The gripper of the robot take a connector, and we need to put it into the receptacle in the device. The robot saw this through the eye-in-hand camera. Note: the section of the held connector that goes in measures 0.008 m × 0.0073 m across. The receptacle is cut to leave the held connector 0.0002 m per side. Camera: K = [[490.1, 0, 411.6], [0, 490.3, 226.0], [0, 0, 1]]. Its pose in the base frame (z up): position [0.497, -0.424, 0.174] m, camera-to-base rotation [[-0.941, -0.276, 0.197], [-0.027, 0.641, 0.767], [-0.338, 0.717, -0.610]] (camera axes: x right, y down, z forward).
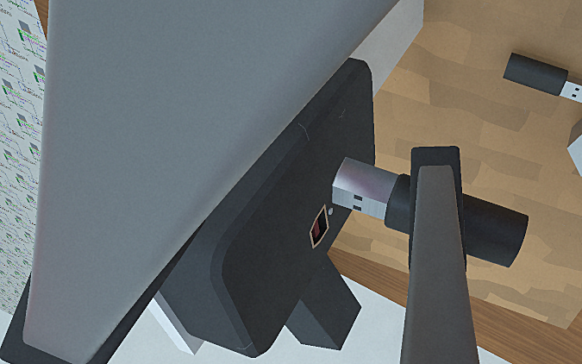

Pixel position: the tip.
(338, 181)

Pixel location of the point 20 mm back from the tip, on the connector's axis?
(428, 211)

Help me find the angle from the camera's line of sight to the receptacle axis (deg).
68

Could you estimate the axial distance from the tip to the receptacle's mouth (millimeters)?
12.1

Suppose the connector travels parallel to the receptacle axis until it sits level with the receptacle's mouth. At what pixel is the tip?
(286, 166)

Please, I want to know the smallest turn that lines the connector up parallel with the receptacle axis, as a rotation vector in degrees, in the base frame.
[0, 4, 8]

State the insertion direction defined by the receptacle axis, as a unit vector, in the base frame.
[1.00, 0.00, 0.00]

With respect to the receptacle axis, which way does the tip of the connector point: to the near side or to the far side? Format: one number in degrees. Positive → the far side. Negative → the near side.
-9

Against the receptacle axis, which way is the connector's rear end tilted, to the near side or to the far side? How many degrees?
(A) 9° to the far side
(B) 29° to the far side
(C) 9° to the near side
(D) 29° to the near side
A

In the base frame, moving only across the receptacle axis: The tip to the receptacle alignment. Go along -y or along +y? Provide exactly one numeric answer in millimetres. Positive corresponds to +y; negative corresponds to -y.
29.4

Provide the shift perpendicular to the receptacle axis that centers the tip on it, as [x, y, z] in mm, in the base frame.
[0.0, 29.4, -7.8]

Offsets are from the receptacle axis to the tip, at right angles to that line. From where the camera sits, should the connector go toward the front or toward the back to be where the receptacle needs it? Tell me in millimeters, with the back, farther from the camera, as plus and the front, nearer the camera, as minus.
+28.0 mm

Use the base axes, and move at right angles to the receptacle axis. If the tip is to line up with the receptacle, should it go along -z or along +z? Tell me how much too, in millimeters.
7.8 mm -z
